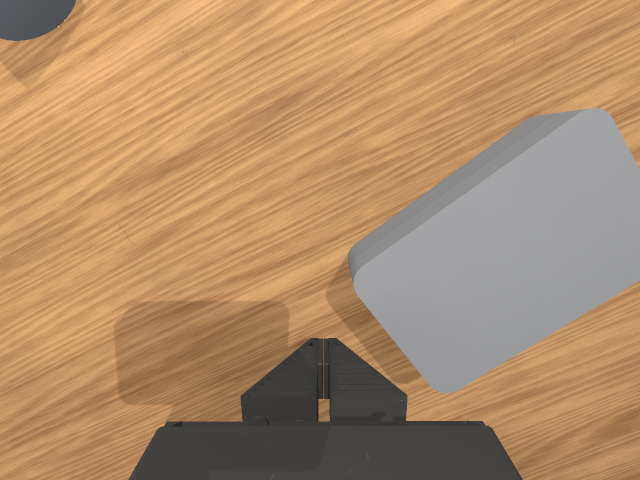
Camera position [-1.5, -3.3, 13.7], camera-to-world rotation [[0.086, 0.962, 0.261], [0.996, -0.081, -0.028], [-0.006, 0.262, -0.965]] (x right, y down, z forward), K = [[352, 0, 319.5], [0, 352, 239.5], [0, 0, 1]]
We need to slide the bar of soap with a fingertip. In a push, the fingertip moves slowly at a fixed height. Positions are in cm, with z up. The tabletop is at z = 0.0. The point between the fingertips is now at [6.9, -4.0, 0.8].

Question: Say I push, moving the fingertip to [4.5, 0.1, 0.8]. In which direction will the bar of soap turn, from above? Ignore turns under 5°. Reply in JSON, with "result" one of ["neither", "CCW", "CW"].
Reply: {"result": "neither"}

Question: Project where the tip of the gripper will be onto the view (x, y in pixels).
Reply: [420, 293]

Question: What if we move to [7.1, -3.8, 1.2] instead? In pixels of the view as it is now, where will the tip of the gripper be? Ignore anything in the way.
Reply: [328, 363]
